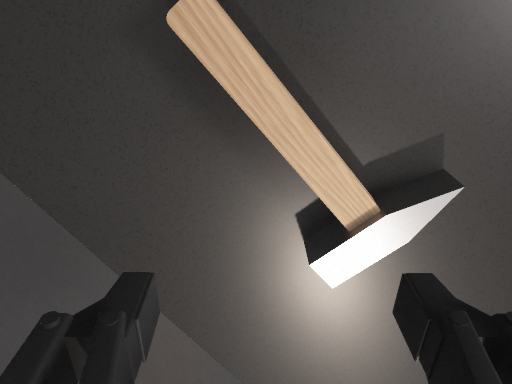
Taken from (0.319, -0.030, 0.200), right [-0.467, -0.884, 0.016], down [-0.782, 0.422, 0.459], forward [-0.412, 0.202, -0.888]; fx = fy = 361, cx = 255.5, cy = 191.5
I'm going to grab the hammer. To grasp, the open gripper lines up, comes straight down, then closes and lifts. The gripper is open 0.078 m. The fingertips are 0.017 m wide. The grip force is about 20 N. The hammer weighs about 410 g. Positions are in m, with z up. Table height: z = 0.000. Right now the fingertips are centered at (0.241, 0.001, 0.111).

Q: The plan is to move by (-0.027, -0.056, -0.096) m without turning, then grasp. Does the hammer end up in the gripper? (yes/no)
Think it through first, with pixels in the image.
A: Open fingertips: (307, 167) and (445, 168)
Their height above the table: 0.015 m
Way in: a finger hits the hammer at (457, 189).
Answer: no
